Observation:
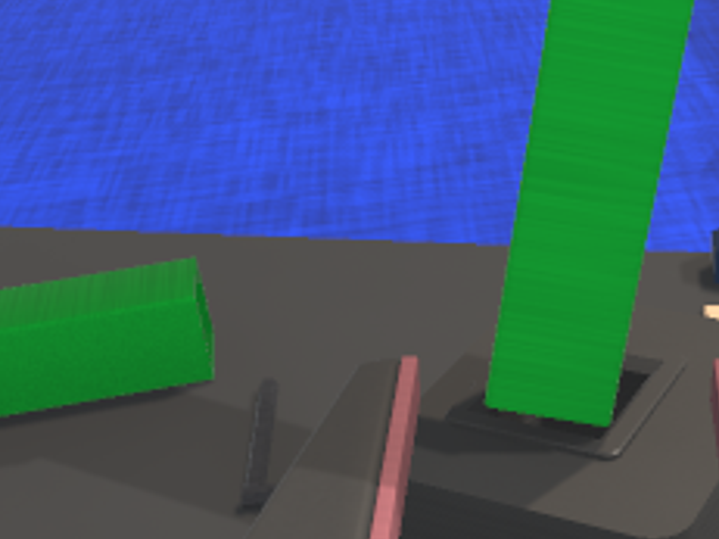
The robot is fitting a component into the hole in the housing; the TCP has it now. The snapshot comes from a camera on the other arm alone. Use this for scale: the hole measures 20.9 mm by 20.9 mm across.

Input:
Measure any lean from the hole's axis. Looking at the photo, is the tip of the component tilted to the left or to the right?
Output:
To the left.
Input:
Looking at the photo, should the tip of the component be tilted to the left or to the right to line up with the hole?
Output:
To the right.
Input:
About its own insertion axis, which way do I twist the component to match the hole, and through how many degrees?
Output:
Clockwise, through 24 degrees.
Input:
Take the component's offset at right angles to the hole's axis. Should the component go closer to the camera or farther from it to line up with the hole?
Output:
Farther
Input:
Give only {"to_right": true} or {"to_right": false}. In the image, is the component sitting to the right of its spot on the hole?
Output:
{"to_right": false}
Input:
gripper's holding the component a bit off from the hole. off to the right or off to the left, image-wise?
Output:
to the left
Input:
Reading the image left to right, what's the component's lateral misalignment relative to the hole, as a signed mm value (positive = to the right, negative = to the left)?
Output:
-3.2 mm
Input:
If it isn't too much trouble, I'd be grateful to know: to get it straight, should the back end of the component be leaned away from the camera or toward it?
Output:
Toward
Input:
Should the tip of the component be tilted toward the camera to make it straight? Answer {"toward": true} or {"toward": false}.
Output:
{"toward": false}
